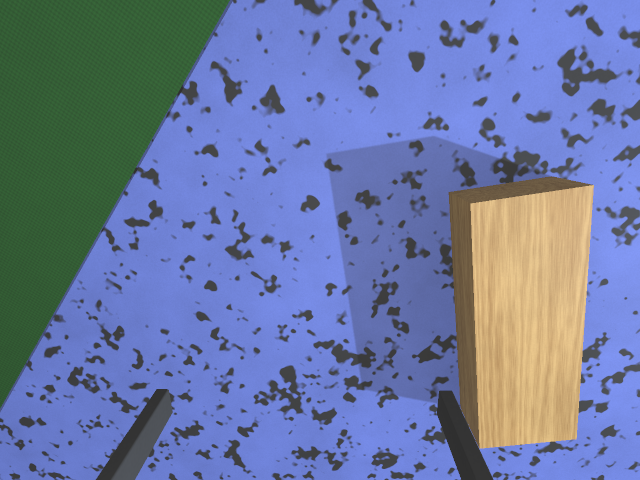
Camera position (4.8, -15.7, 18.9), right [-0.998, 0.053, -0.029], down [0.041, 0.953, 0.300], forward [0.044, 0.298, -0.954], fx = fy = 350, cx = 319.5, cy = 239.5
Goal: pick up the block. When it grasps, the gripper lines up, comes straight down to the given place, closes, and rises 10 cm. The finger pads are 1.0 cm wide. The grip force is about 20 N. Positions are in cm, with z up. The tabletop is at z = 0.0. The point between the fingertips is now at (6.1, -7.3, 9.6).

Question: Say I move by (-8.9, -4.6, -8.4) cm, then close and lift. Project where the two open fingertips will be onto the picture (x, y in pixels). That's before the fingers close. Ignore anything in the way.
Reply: (397, 201) and (571, 199)

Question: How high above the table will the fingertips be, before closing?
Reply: 1.2 cm

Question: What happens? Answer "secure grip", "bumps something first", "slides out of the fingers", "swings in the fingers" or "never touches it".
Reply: secure grip

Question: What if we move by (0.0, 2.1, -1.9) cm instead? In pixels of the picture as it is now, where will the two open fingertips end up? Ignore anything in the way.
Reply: (201, 407) and (420, 409)

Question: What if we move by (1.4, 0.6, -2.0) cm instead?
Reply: (162, 375) and (384, 376)

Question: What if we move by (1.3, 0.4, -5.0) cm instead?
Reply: (192, 329) and (377, 328)

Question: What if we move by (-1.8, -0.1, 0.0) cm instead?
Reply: (224, 397) and (494, 399)
